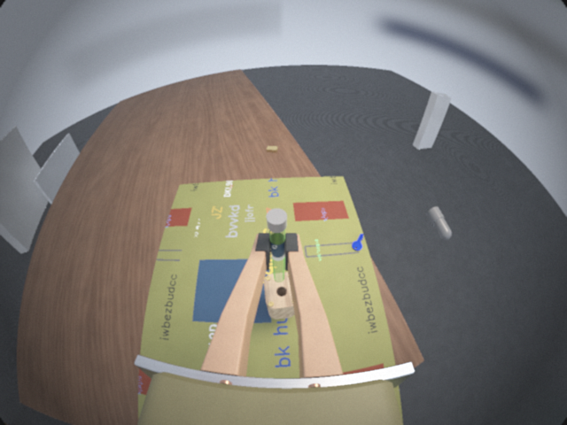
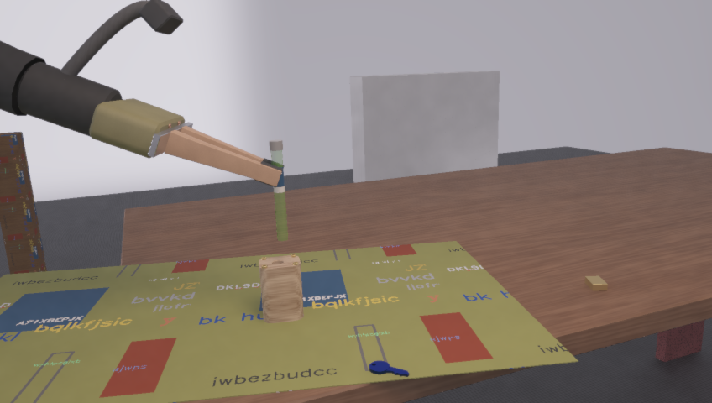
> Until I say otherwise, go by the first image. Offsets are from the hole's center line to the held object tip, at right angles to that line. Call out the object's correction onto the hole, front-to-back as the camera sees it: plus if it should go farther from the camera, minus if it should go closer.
-7 mm

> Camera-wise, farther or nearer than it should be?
Farther

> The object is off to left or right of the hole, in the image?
Left

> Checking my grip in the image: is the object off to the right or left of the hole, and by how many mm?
Left, 2 mm
